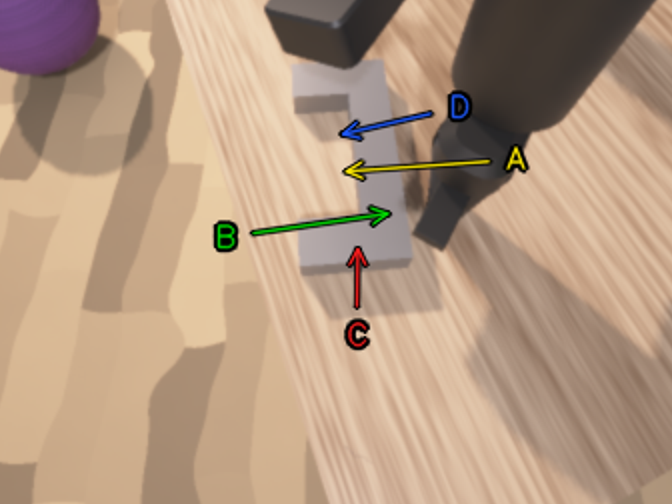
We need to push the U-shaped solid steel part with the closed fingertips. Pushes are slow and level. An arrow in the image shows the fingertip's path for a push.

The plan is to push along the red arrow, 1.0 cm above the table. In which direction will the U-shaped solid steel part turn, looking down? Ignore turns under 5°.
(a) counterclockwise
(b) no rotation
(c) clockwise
b
